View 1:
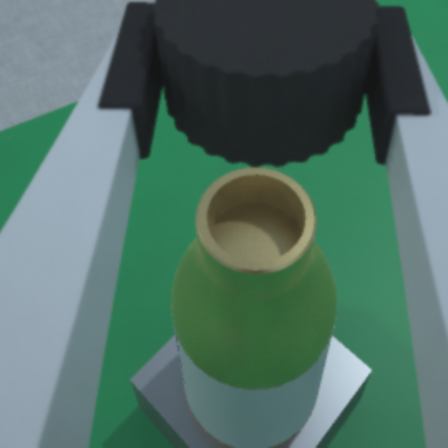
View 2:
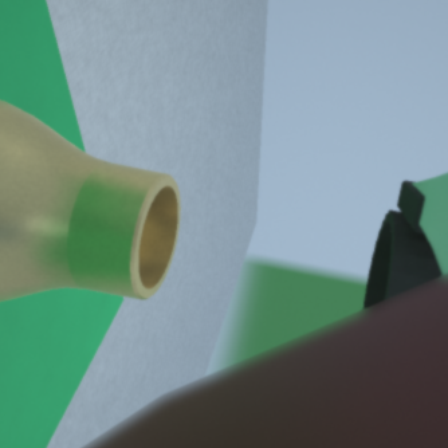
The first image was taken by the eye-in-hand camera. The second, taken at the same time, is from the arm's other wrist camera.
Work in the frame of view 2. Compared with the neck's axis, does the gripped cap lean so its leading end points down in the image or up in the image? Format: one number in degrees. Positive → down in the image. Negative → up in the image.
1.0

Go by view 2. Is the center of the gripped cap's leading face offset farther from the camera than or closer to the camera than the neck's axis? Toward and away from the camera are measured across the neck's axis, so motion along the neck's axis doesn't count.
Closer

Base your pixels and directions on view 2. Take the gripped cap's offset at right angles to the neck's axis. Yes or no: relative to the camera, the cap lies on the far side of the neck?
No

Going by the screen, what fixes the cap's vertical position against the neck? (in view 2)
Bring it higher

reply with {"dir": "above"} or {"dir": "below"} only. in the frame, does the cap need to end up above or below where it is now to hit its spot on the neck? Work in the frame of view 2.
{"dir": "above"}

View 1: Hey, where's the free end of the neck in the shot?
(256, 215)

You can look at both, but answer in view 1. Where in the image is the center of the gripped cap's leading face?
(263, 88)

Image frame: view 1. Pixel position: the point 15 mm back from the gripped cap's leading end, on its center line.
(264, 29)

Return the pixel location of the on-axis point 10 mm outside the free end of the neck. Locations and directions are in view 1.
(256, 193)

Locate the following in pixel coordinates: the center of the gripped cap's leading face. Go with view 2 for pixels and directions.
(375, 289)

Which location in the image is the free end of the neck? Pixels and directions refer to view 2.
(160, 237)

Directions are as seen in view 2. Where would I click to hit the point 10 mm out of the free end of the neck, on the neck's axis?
(199, 245)

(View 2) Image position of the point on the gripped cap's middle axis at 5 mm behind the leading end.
(395, 292)

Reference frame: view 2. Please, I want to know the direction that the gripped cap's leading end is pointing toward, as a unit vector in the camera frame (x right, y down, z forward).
[-0.98, -0.18, -0.05]

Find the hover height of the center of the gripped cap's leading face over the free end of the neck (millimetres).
54.4

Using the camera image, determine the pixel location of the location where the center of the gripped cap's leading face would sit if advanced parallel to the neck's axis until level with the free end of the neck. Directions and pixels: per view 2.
(151, 245)

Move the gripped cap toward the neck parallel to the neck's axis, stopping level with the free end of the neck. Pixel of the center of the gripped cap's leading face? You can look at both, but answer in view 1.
(258, 234)
